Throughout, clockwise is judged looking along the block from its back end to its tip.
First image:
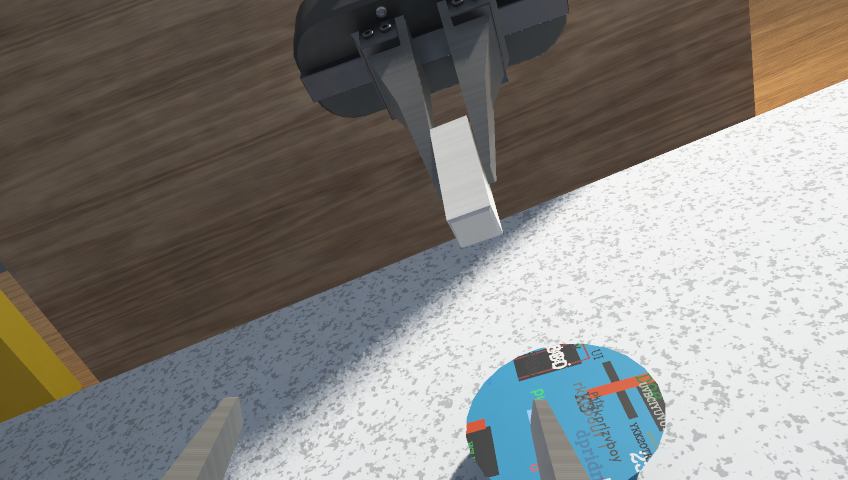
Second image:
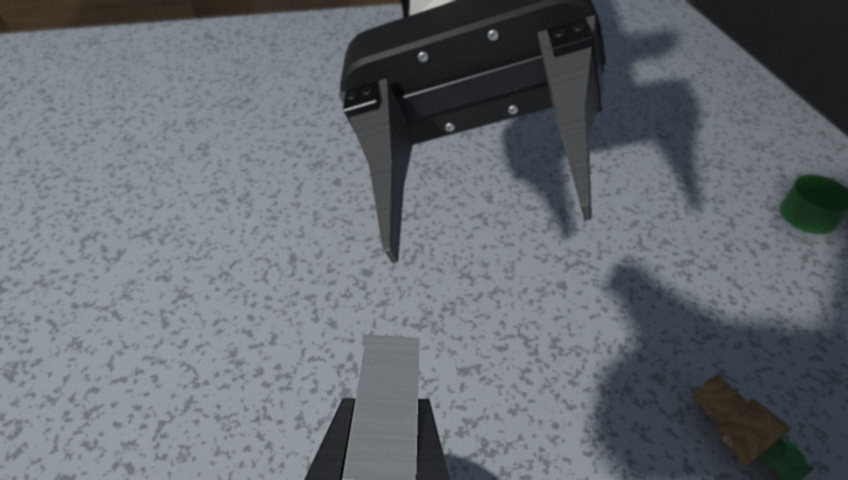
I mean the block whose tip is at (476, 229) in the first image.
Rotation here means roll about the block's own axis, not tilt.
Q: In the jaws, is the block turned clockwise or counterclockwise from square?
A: clockwise
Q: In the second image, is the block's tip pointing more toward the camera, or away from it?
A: away
